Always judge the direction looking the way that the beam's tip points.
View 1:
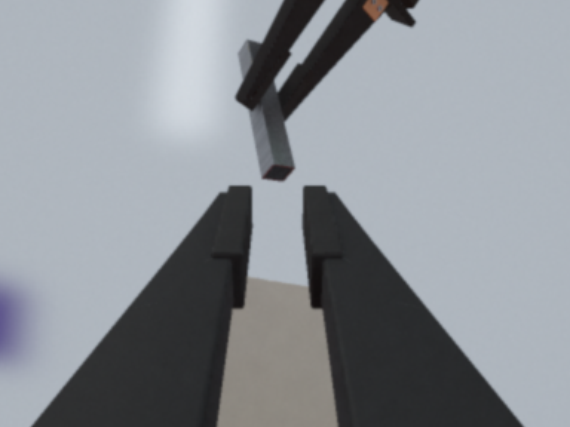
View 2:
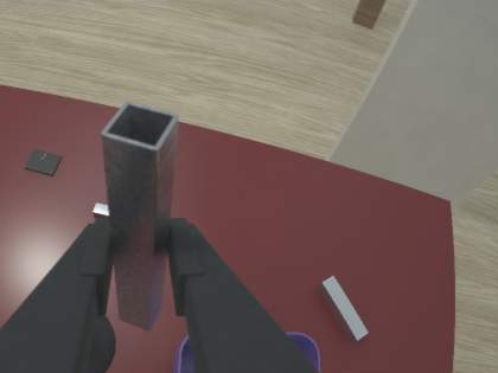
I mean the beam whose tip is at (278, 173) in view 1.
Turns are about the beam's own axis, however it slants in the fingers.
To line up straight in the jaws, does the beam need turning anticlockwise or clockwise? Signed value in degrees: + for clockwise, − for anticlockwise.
-24
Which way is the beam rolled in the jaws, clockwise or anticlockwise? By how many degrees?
24° clockwise
